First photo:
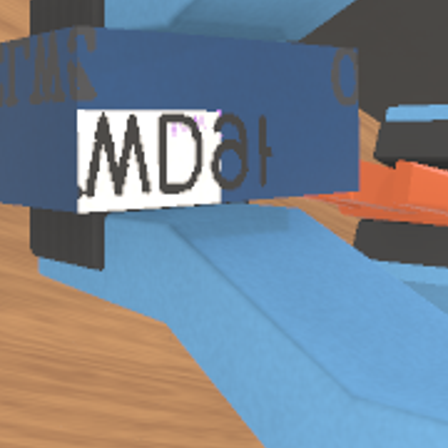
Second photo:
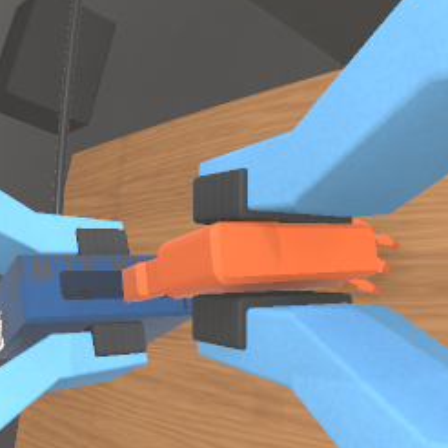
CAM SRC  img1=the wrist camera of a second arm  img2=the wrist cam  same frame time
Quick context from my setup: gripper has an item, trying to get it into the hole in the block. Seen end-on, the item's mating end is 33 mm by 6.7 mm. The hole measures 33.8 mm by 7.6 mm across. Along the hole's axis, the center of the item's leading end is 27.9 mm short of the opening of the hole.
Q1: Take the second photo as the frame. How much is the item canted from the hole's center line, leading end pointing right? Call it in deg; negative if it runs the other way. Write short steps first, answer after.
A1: Leading end at (184, 282)
30 mm back along its center line: (269, 260)
If it were straight, that would be at (262, 229)
The difference has a component of 8.8 px right
At about 4.76 px/mm, that's 8.8 / 4.76 = 1.8 mm
Its back end leans asin(1.8 / 30) = 3° that way, so its leading end points left
Answer: -3
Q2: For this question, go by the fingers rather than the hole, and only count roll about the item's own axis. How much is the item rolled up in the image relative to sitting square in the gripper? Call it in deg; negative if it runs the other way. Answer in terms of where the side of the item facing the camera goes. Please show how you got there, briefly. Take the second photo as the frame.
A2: Across its leading end, its midline runs from (182, 267) to (186, 298)
Square in the fingers, that would run from (183, 267) to (185, 298)
So it's rolled about 2° down in the image
Answer: -2
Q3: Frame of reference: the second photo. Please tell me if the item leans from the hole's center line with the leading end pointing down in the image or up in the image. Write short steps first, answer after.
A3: Leading end at (184, 282)
30 mm back along its center line: (269, 260)
If it were straight, that would be at (262, 229)
The difference has a component of 27.3 px down in the image
At about 4.98 px/mm, that's 27.3 / 4.98 = 5.5 mm
Its back end leans asin(5.5 / 30) = 11° that way, so its leading end points up in the image
Answer: Up
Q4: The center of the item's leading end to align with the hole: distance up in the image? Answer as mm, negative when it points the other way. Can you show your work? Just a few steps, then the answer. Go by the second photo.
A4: Leading end at (184, 282), hole at (122, 284)
Gap along the axis ≈ 27.9 mm
Pushed straight in, it lands at (133, 318)
Its miss has a component of 31.3 px down in the image
Scale that way ≈ 3.68 px/mm
Offset = 31.3 / 3.68 = 8.5 mm
Answer: 8.5
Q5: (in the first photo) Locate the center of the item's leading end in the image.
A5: (338, 178)
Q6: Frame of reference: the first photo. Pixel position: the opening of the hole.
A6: (219, 122)
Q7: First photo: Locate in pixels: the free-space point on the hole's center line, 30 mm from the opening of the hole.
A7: (352, 122)
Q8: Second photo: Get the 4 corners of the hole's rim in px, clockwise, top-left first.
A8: (58, 270), (177, 269), (182, 296), (62, 300)
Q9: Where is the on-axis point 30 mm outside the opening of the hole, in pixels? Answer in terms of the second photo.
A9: (175, 239)
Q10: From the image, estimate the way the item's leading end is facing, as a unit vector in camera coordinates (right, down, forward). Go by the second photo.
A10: [-0.60, 0.15, 0.78]
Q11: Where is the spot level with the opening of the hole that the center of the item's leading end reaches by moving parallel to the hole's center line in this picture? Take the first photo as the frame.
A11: (213, 186)
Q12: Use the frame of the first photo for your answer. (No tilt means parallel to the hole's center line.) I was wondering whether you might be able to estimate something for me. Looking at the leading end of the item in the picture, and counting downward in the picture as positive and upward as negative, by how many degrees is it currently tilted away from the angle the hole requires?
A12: -11°
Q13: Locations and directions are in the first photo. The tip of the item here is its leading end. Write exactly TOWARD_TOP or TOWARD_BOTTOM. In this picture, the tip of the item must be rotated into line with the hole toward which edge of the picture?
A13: TOWARD_BOTTOM
